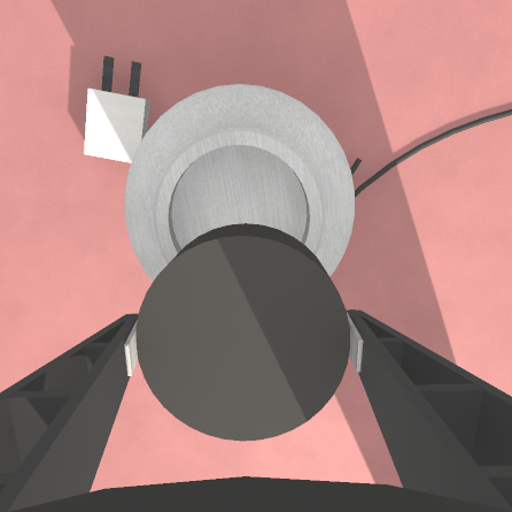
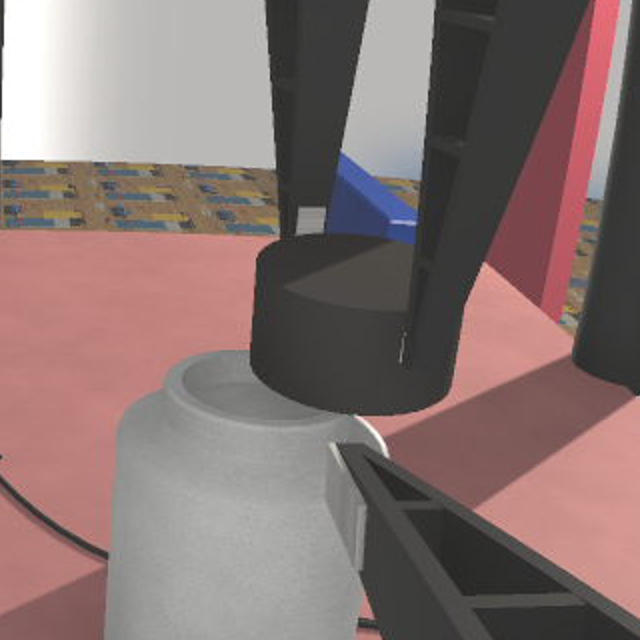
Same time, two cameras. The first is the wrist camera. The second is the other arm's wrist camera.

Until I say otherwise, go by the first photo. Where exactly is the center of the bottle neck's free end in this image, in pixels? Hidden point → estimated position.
[238, 220]
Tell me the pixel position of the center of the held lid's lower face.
[245, 315]
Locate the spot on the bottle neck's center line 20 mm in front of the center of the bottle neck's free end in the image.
[238, 232]
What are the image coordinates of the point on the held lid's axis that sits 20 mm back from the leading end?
[243, 333]
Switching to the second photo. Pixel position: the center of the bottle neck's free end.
[260, 385]
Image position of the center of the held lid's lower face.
[351, 367]
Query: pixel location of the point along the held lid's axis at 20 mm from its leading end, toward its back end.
[358, 304]
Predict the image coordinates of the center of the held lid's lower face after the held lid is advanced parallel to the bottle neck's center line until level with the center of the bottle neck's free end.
[350, 374]
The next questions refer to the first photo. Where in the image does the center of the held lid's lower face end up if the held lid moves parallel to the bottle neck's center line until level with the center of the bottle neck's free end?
[245, 313]
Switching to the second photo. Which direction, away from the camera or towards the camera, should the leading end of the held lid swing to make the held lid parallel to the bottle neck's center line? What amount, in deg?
3 degrees towards
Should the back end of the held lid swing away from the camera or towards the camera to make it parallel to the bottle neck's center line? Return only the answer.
away
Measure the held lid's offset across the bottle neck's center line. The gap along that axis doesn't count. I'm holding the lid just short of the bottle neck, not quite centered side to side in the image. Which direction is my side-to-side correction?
Leftward.
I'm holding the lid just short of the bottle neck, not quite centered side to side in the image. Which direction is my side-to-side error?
Rightward.
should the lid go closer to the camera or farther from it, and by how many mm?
closer to the camera, 17.5 mm
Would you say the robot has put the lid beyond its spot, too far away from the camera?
Yes
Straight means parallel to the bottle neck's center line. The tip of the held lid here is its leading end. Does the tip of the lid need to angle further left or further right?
Further left
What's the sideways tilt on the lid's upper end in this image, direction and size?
Left, 2°
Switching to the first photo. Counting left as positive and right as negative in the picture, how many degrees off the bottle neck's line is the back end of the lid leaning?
2°
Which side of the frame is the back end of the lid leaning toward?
Left
